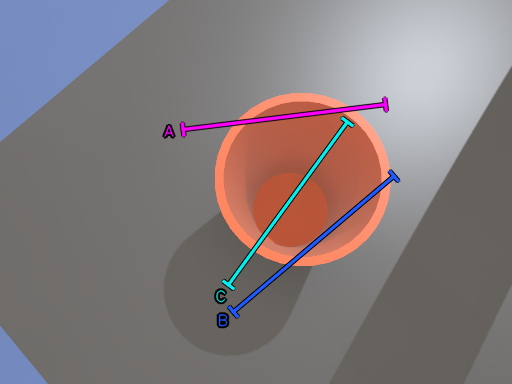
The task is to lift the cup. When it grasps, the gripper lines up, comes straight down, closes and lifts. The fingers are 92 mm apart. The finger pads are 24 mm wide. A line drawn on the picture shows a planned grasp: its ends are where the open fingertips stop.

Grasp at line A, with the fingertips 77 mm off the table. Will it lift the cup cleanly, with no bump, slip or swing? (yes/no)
no
